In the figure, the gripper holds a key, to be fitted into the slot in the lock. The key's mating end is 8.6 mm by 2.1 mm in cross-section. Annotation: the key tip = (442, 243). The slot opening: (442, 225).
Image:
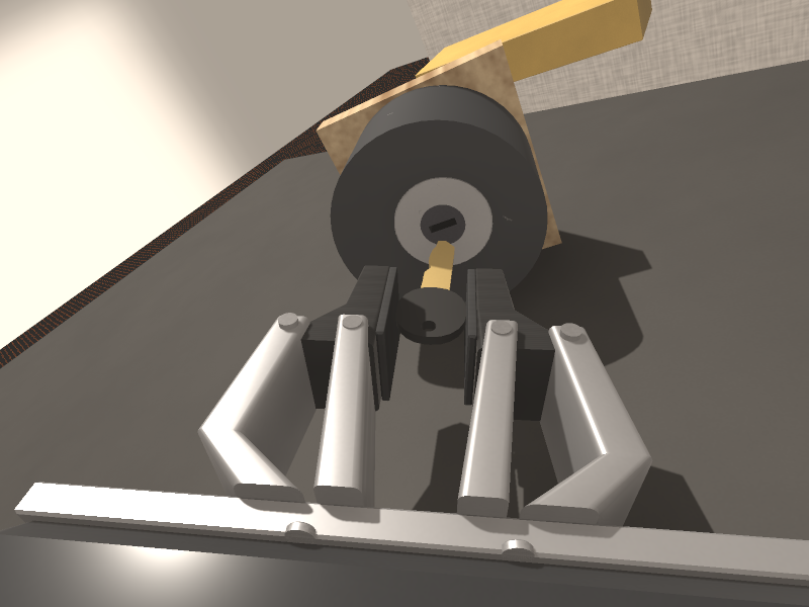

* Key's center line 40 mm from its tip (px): (428, 332)
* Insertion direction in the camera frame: [0.10, -0.61, 0.79]
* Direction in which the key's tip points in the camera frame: [0.15, -0.69, 0.71]
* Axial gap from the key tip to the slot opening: 1.5 mm
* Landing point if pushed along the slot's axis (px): (442, 241)
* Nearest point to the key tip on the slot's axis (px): (442, 227)
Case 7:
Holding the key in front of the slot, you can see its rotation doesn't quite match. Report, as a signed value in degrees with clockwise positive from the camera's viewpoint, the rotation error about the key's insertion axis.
+23 degrees
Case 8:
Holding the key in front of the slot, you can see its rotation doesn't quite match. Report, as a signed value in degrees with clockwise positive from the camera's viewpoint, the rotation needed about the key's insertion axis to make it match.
-23 degrees
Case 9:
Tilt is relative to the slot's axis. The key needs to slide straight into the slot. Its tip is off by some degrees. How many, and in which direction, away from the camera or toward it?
6 degrees, toward the camera.
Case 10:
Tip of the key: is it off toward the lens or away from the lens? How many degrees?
Toward the lens, 6°
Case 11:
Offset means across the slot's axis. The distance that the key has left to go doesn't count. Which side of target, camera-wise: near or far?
Far.
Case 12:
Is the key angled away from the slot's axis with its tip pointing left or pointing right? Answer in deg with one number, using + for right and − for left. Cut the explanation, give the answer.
3
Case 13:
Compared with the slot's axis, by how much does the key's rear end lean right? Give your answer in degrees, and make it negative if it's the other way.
-3
